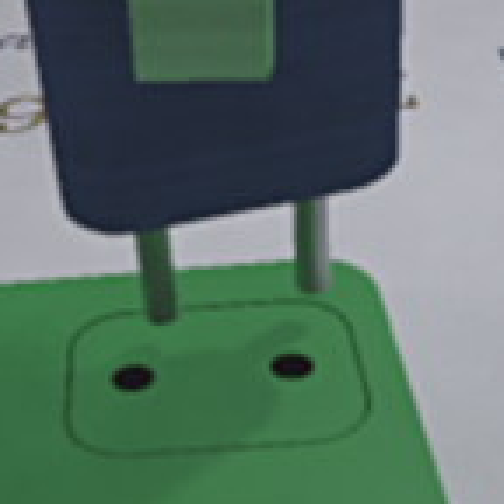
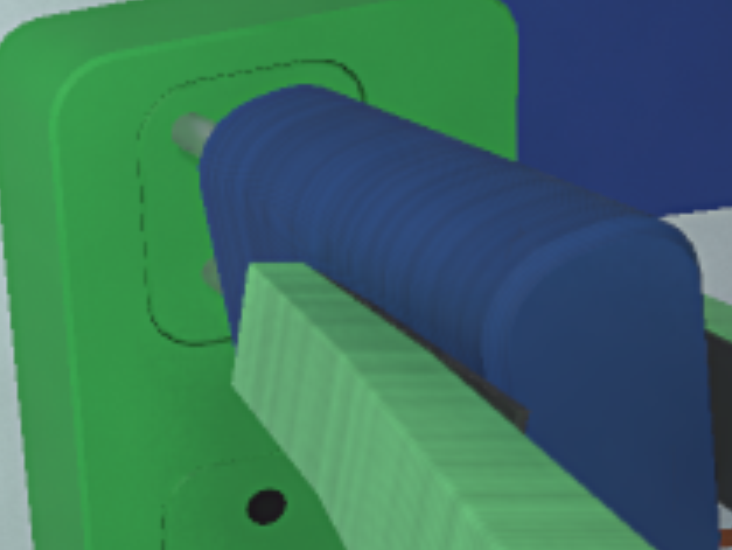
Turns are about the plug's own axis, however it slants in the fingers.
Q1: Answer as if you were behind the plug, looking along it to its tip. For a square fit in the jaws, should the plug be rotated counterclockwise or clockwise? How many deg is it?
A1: Clockwise, 19°

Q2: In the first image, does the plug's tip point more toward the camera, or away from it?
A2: Away
